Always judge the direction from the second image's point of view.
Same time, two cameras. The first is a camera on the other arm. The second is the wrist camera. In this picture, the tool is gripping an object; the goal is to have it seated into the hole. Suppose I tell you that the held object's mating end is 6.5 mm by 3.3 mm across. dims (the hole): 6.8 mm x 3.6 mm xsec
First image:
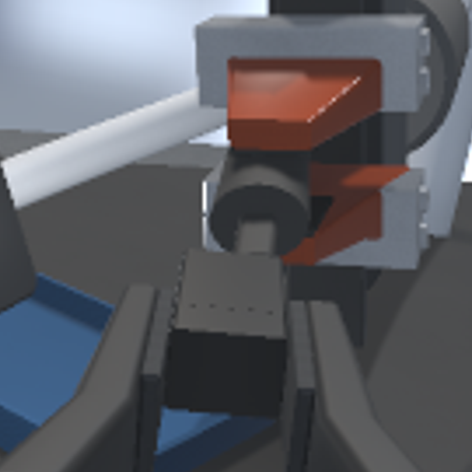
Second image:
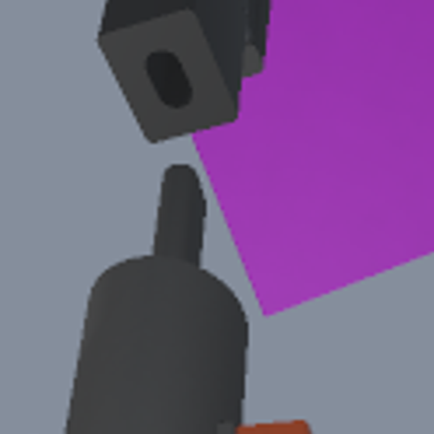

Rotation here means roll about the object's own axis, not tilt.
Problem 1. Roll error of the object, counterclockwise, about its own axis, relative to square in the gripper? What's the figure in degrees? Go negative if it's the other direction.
0
